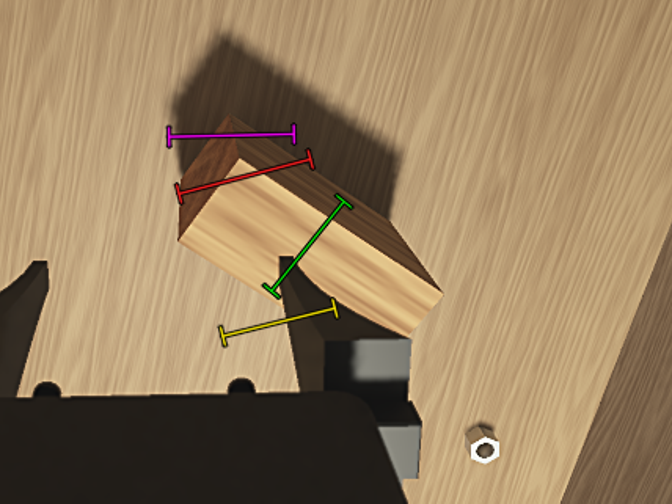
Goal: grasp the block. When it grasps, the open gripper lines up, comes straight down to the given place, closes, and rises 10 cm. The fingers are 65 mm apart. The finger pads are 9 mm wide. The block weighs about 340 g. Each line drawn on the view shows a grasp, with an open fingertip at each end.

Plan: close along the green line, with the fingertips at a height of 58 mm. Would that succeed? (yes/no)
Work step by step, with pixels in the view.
Open fingertips: (271, 291) and (343, 201)
Way in: clear.
The fingers overlap it by 25 mm from their tips.
Width at the pads: 52 mm
Once gripped, the pads press on it head-on.
Weight: about 340 g
Center of mass: (297, 230), 3 mm horizontally from the middle of where it's gripped
The pads can hold that.
Answer: yes
